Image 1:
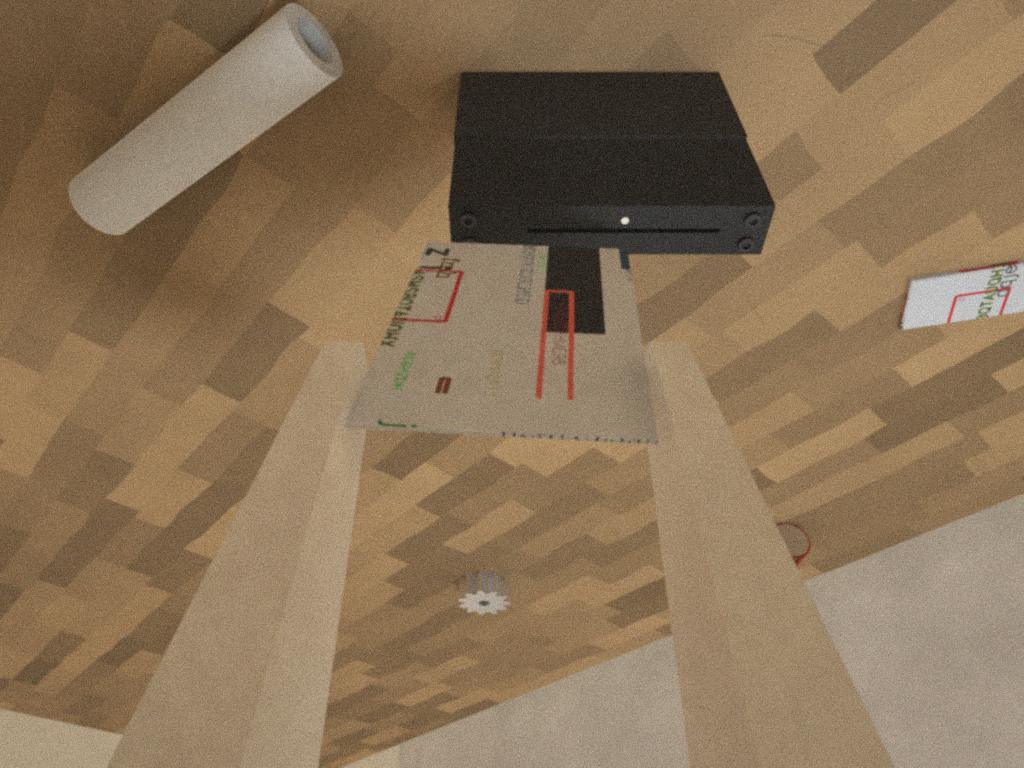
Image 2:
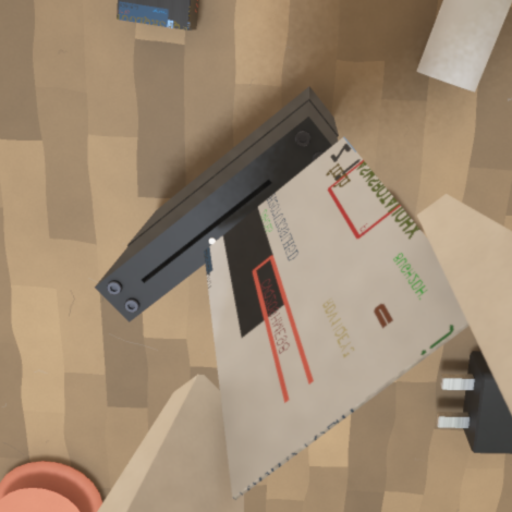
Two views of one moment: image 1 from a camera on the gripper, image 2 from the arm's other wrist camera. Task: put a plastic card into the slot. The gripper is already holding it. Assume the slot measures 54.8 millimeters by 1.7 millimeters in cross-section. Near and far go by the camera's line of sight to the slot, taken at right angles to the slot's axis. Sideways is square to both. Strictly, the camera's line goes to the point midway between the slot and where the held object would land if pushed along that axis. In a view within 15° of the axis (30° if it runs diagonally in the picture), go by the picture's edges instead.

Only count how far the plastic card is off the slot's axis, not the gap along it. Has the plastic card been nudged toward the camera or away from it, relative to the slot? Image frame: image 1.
Toward it

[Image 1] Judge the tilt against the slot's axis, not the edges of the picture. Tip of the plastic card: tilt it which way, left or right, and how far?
2° to the left

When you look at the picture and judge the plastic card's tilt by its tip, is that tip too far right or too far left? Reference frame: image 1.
The tip is too far right.

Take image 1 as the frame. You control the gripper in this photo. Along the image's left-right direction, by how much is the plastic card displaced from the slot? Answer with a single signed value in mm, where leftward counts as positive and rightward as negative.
+26.9 mm

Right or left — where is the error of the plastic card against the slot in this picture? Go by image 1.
Left

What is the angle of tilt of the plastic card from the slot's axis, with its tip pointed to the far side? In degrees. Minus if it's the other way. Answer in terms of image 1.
15

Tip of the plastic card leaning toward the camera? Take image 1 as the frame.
No

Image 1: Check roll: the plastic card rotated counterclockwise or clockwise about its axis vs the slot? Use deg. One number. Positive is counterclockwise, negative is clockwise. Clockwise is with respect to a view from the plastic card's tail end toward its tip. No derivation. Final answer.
0
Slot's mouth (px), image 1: [623, 230]
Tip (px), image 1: [527, 246]
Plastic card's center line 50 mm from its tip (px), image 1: [513, 334]
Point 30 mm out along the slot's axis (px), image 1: [635, 299]
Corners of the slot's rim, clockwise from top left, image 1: [529, 228], [718, 228], [716, 233], [529, 233]
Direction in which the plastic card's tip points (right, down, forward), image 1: [0.07, -0.53, 0.84]
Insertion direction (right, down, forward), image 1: [0.00, -0.73, 0.68]
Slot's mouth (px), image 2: [204, 232]
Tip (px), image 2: [273, 195]
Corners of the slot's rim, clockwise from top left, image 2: [142, 278], [267, 180], [270, 184], [145, 282]
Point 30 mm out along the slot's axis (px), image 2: [185, 270]
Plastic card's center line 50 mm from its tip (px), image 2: [310, 289]
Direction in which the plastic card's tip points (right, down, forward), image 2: [-0.22, -0.43, 0.87]
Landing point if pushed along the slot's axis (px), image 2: [275, 186]
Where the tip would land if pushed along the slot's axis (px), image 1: [526, 224]

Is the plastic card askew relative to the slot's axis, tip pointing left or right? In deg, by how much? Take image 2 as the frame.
Left, 15°

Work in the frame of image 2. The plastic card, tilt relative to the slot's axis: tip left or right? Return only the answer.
Left
